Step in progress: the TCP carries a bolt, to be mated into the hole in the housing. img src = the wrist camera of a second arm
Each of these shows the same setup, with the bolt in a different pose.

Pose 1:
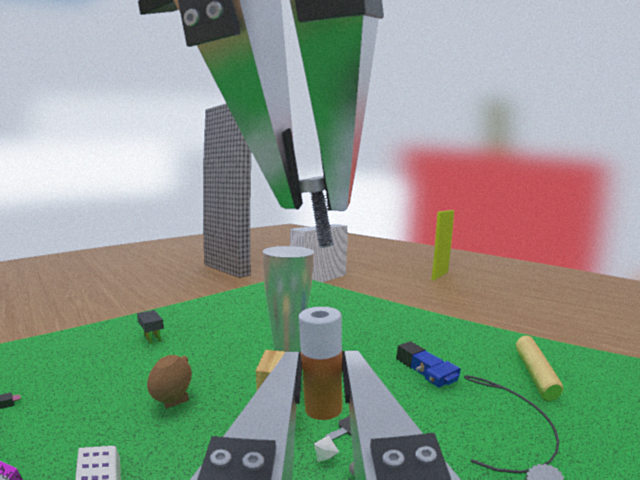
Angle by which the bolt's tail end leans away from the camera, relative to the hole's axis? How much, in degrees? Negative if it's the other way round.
-2

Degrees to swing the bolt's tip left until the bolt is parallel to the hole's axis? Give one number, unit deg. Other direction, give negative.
8

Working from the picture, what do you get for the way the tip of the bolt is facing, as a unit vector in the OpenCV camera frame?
[0.17, 0.96, 0.21]

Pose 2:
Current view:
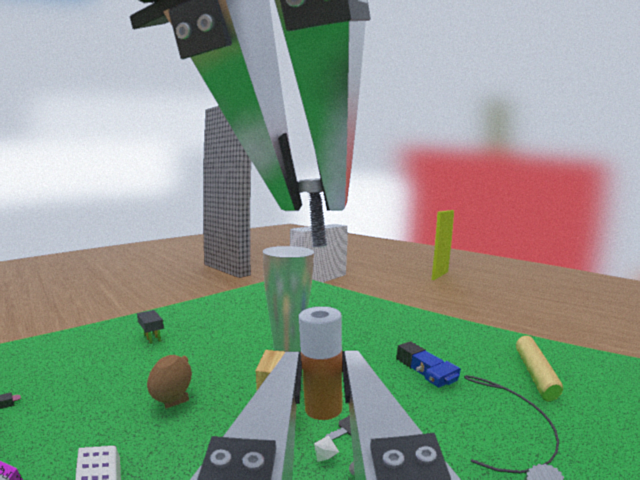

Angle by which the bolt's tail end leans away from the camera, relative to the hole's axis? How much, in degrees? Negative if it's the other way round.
0

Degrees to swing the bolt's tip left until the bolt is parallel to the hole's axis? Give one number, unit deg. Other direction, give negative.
3

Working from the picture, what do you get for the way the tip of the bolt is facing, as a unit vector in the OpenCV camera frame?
[0.09, 0.98, 0.18]

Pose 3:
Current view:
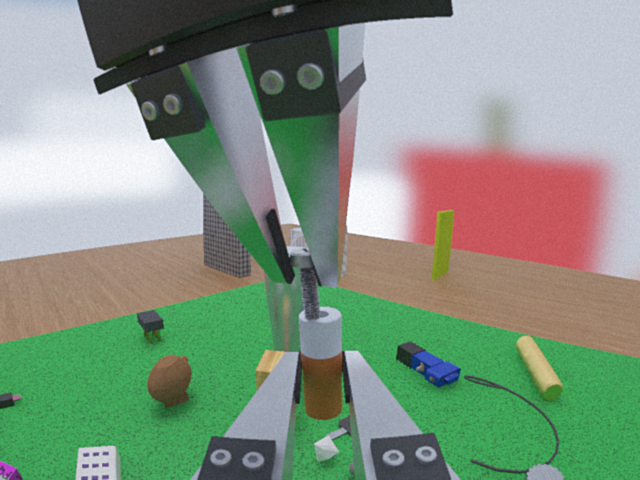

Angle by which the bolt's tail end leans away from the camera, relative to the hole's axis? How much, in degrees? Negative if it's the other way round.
1

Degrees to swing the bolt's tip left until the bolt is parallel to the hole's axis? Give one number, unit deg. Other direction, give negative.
3

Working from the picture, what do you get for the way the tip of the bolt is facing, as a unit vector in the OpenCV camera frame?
[0.09, 0.98, 0.16]
